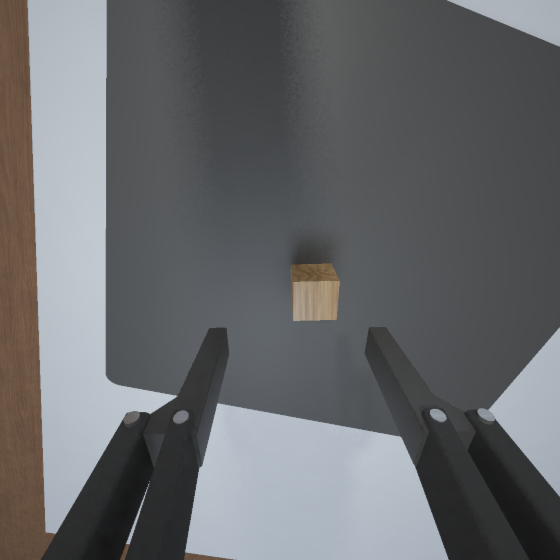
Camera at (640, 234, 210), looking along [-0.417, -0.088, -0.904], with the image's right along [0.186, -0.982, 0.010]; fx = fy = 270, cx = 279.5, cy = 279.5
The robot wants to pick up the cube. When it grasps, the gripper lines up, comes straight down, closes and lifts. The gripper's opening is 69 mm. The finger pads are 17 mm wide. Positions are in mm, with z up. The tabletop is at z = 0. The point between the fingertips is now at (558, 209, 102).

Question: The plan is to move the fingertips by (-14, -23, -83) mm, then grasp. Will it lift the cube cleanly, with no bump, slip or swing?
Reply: Yes.

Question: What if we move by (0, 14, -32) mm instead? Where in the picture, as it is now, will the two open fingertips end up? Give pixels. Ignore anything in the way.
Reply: (212, 304) and (327, 303)

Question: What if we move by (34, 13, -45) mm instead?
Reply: (224, 245) and (341, 245)

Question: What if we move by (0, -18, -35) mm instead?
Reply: (267, 310) and (377, 309)

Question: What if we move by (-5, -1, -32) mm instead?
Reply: (237, 314) and (349, 313)
